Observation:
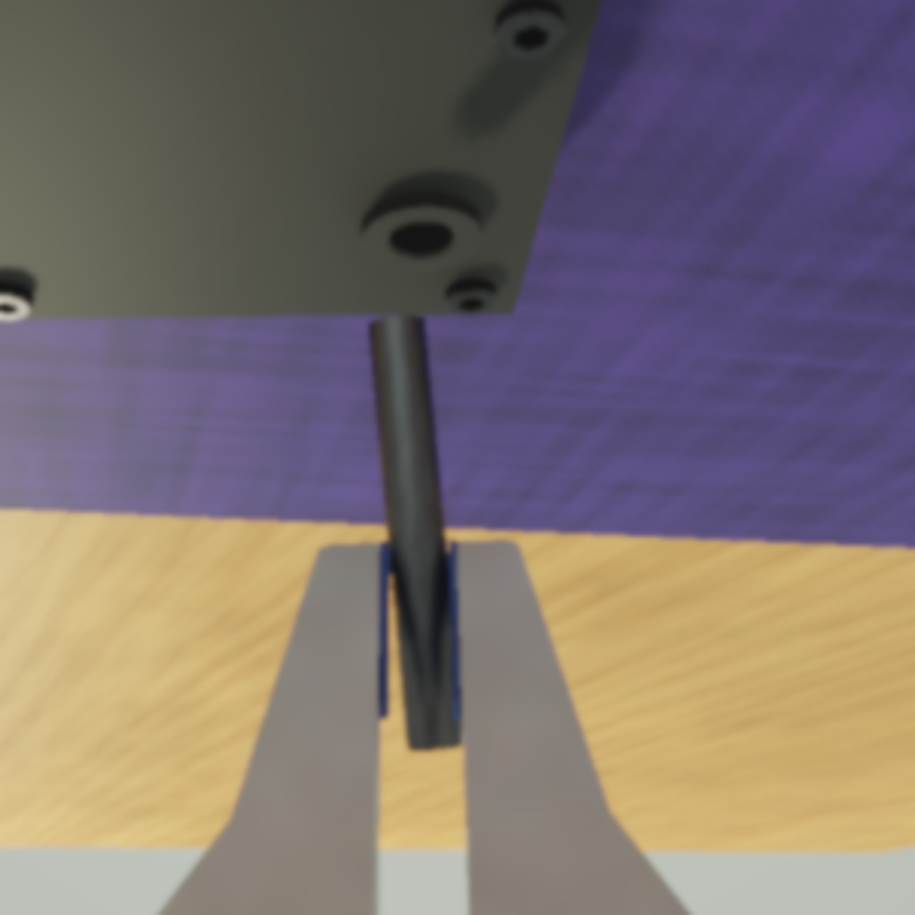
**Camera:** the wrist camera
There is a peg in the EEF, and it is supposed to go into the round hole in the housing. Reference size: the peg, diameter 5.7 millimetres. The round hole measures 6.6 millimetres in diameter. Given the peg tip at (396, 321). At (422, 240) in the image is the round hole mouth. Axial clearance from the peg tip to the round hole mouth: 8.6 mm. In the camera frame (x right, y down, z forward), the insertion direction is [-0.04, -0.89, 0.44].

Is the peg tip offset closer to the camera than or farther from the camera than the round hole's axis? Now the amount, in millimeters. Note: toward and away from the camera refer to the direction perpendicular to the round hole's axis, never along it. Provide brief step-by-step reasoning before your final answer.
Tip at (396, 321), round hole at (422, 240)
Gap along the axis ≈ 8.6 mm
Pushed straight in, it lands at (392, 247)
Its miss has a component of 4.9 px farther from the camera
Scale that way ≈ 5.17 px/mm
Offset = 4.9 / 5.17 = 0.9 mm
Final answer: Farther, 0.9 mm
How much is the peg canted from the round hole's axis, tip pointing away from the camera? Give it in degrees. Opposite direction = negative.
-19
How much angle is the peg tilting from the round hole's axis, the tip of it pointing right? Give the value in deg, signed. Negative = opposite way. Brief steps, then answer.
Tip at (396, 321)
30 mm back along its center line: (425, 629)
If it were straight, that would be at (410, 619)
The difference has a component of 13.4 px right
At about 10.84 px/mm, that's 13.4 / 10.84 = 1.2 mm
Its back end leans asin(1.2 / 30) = 2° that way, so its tip points left
Final answer: -2
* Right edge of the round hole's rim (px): (454, 239)
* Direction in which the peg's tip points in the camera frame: [-0.09, -0.99, 0.14]
